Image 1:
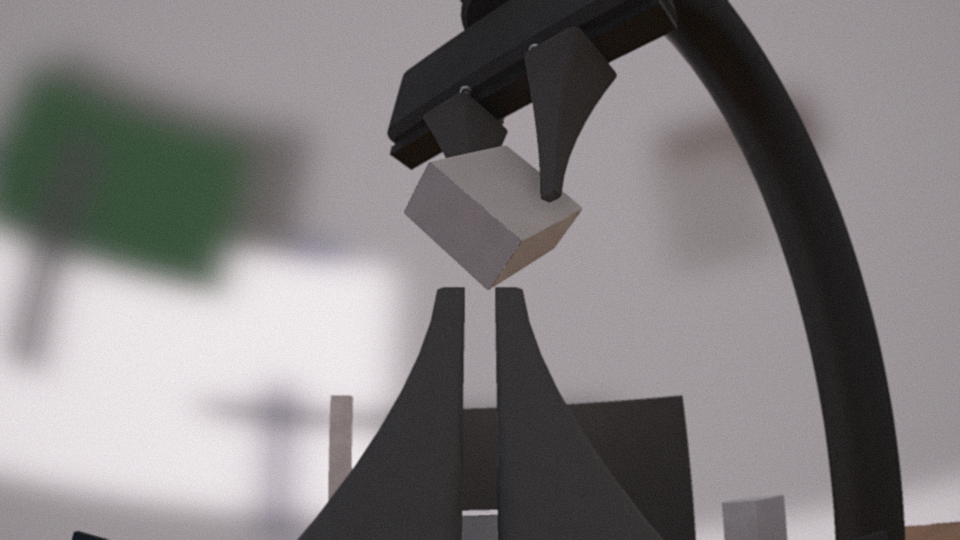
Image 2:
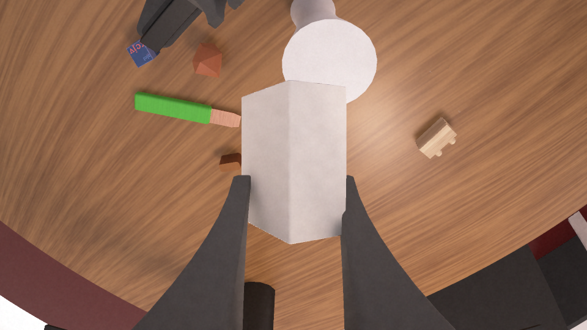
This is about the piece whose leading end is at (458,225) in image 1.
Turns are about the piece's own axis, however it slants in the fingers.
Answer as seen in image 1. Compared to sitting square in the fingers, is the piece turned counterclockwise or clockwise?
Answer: counterclockwise

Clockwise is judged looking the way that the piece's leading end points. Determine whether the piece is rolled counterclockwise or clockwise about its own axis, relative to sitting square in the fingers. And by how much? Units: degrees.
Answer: clockwise, 30°

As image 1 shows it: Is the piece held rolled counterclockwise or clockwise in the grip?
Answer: counterclockwise

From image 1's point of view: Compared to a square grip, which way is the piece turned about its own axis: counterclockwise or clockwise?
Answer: counterclockwise
